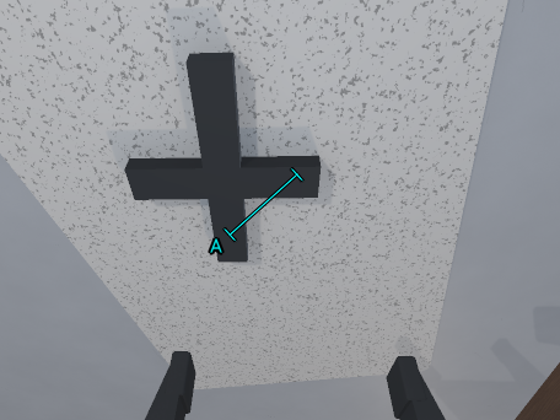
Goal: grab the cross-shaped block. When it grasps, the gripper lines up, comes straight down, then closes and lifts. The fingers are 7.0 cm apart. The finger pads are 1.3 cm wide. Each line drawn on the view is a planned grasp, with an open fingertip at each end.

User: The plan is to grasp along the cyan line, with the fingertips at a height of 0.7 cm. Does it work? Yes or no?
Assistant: No
